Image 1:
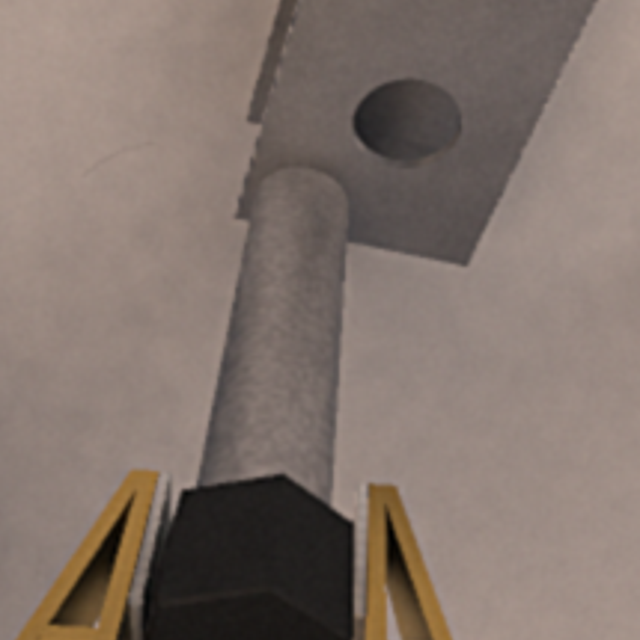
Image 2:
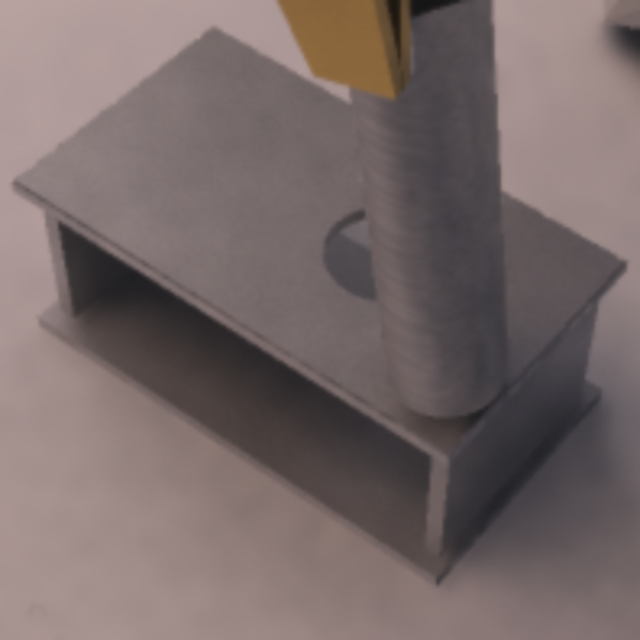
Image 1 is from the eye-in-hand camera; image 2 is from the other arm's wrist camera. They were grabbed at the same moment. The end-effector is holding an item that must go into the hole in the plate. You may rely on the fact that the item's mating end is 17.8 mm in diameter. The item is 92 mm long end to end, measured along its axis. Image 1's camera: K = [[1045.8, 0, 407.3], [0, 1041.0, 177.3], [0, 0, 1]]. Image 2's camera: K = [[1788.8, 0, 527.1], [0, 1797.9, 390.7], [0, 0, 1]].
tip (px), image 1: (300, 207)
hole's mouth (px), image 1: (407, 125)
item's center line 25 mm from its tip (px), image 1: (290, 290)
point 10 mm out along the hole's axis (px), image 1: (410, 158)
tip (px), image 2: (448, 368)
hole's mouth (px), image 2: (386, 253)
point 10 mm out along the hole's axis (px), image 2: (388, 208)
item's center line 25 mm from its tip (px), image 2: (437, 252)
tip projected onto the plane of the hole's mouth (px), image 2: (447, 378)
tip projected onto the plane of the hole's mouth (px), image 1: (301, 199)
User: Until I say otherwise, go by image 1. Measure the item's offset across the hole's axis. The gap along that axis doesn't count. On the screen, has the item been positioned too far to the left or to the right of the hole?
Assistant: It has been positioned too far to the left.
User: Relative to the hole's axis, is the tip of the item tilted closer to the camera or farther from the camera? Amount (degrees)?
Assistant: 6° farther
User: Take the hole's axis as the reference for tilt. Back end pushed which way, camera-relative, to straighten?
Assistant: Away from the camera.
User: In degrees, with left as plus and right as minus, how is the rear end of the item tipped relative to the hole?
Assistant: +2°
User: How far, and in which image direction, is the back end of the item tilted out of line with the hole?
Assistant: 2° to the left
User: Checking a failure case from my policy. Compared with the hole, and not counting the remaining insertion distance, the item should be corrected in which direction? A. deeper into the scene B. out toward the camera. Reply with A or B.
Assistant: B
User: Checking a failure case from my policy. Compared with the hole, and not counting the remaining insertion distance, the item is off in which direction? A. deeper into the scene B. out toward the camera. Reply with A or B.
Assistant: A
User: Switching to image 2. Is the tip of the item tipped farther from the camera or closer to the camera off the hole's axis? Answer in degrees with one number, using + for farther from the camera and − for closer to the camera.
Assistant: 0
